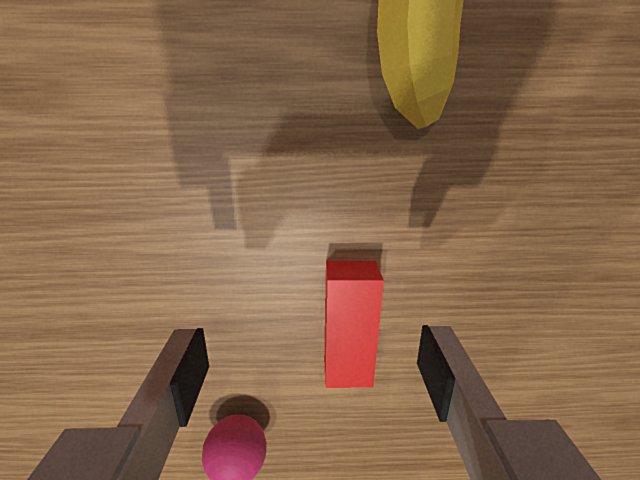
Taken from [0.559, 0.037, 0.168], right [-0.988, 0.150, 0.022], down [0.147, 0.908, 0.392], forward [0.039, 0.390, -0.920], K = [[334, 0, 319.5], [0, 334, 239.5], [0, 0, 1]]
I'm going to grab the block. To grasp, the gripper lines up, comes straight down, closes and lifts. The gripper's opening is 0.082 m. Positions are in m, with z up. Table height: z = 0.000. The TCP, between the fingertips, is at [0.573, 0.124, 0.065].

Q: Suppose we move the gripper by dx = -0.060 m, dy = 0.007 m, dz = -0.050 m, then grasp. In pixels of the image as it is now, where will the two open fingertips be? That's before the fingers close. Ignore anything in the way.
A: [350, 277] and [505, 275]

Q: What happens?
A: A finger hits the block on the way in.

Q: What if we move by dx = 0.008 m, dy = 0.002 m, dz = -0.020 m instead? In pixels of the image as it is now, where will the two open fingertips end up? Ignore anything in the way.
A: [204, 322] and [388, 319]

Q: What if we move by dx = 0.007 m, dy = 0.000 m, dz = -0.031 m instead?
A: [210, 304] and [384, 302]

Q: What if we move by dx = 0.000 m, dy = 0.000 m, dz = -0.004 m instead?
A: [210, 339] and [415, 336]

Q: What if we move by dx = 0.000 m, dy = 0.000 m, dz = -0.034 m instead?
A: [227, 298] and [398, 296]
